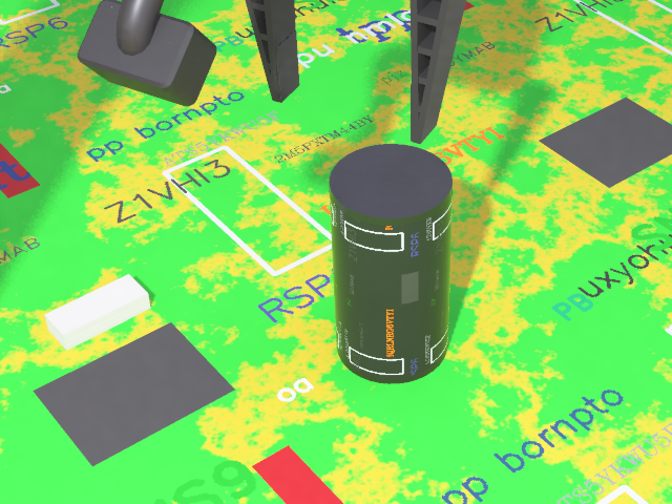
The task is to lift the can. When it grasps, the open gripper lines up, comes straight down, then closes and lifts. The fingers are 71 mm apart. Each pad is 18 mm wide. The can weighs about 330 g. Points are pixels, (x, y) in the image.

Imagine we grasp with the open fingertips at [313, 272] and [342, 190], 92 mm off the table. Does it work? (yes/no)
no
